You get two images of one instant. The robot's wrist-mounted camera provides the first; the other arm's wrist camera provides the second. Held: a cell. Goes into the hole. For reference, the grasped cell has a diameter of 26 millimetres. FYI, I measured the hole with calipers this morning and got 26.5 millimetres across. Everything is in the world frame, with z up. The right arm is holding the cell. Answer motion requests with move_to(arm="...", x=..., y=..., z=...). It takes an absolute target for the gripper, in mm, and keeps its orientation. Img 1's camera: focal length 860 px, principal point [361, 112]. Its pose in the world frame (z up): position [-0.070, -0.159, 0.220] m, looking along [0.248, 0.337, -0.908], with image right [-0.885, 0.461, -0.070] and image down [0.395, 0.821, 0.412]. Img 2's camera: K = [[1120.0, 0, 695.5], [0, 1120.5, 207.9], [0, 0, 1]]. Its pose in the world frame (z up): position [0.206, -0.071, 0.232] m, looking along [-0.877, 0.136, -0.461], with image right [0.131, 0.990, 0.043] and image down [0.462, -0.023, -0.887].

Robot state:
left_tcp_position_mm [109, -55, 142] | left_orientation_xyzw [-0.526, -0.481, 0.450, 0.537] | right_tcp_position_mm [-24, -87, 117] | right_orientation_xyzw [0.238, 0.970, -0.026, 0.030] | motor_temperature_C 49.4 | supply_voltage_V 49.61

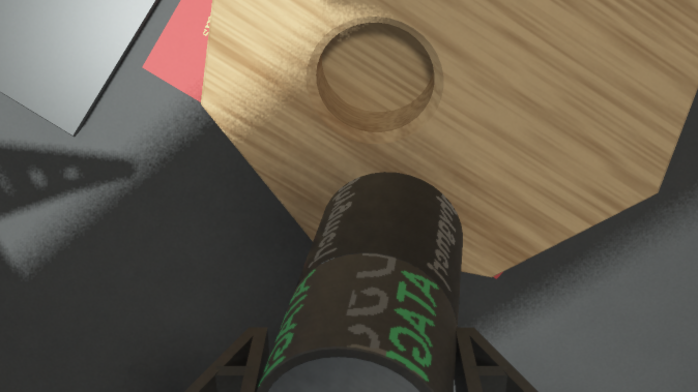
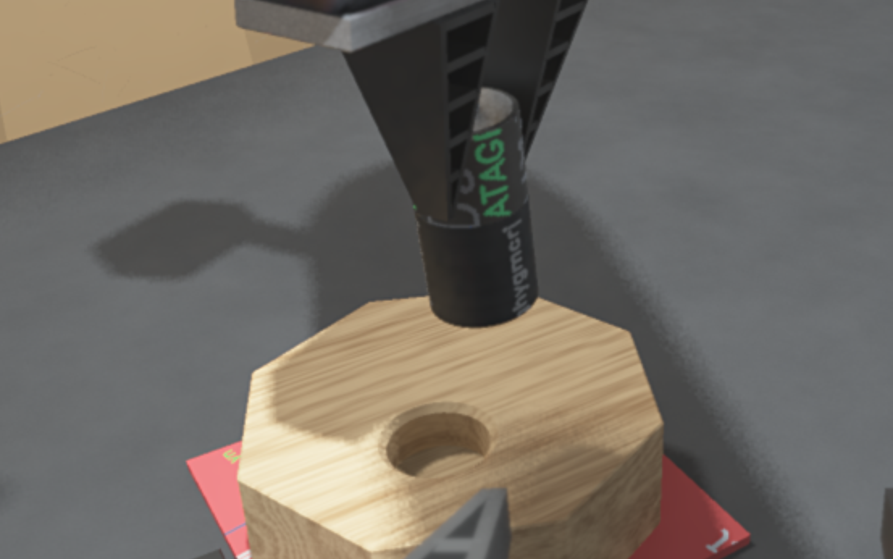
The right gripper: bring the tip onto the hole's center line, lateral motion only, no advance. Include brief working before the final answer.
Now at [-24, -87, 117]
Move by [-1, -14, 0]
x: -24 - 1 = -25
y: -87 - 14 = -101
z: 117 + 0 = 117
So: move_to(arm="right", x=-25, y=-101, z=117)

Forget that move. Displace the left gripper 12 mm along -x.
move_to(arm="left", x=97, y=-55, z=142)
